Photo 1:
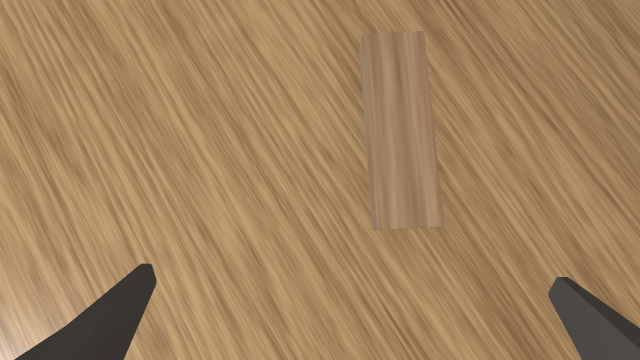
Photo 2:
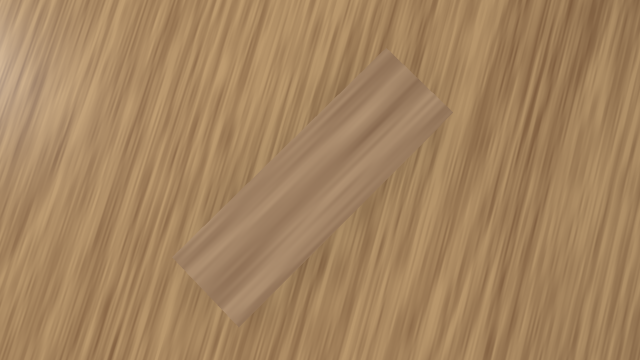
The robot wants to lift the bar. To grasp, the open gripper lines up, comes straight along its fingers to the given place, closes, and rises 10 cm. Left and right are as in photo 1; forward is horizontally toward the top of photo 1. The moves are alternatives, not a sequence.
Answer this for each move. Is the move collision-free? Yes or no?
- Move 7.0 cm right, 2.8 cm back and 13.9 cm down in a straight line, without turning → No
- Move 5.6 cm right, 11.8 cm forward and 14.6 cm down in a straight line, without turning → No
